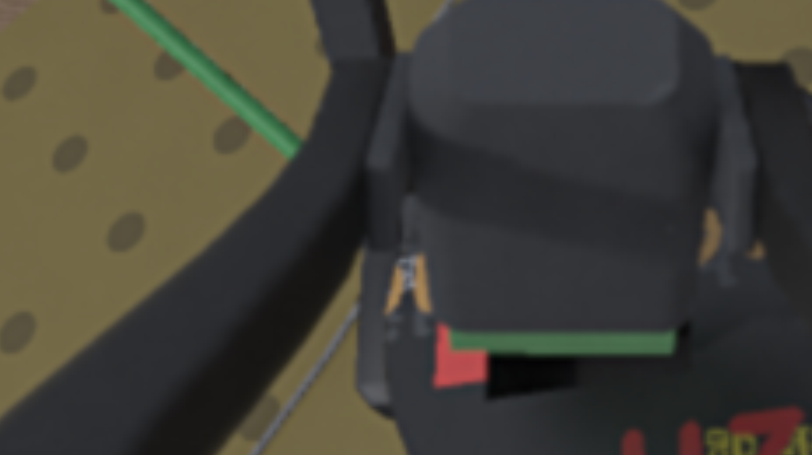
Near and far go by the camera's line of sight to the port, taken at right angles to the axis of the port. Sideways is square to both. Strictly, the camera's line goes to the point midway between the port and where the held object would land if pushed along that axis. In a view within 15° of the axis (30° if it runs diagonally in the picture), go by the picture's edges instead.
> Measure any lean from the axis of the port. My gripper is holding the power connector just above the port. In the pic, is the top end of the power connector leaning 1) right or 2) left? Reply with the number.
1
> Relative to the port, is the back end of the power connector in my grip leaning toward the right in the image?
Yes
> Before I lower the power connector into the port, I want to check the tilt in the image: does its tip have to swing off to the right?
Yes
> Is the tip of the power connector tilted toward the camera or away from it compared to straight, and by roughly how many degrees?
Away from the camera, 14.0°
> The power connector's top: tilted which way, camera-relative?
Toward the camera.
